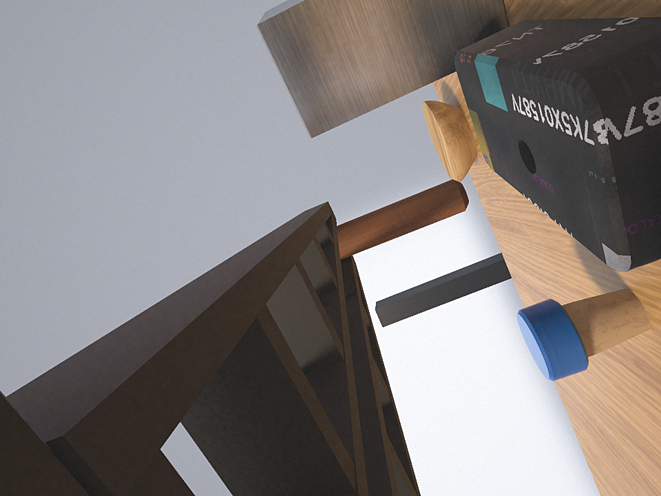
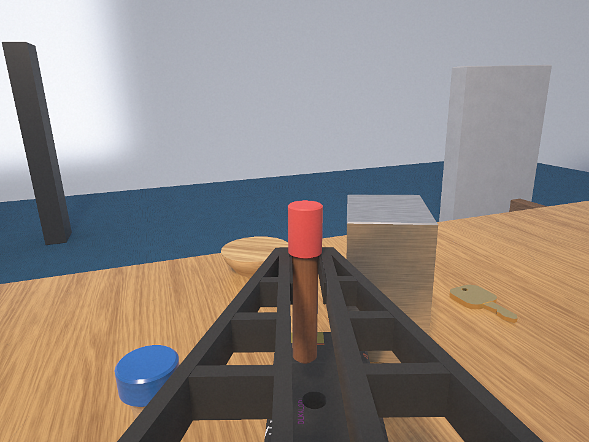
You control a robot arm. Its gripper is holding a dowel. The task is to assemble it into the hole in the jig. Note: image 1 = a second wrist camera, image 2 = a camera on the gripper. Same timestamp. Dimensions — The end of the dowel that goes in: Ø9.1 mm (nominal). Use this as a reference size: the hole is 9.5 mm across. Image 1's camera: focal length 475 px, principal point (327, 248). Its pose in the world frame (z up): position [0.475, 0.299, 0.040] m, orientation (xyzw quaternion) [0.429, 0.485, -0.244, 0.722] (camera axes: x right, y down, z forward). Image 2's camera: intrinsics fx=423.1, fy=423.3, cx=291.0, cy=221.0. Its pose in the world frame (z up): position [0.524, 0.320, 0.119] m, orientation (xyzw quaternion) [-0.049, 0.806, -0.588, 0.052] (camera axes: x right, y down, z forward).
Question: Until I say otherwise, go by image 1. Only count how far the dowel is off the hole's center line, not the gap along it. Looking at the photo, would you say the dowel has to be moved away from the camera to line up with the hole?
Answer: No

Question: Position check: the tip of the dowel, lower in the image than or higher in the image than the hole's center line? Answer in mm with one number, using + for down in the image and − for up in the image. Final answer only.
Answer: 2

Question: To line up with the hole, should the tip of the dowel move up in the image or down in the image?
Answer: up

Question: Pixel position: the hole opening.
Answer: (527, 157)

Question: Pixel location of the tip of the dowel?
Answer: (464, 192)

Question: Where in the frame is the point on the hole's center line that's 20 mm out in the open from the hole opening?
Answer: (451, 188)

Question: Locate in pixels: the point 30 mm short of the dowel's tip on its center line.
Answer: (359, 234)

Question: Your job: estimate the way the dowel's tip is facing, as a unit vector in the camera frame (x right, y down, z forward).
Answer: [0.92, -0.36, -0.16]

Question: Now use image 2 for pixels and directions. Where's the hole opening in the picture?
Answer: (314, 400)

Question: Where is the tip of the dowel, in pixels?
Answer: (304, 358)

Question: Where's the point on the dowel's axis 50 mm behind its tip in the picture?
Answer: (305, 231)

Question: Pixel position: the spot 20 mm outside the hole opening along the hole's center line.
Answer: (313, 354)

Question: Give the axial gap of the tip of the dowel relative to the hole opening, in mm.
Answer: 17 mm

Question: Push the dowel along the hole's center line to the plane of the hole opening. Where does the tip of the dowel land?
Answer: (305, 396)

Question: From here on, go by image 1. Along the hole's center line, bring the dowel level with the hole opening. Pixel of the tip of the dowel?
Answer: (527, 166)

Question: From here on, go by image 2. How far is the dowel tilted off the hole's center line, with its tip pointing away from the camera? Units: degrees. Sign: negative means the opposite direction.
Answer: 0
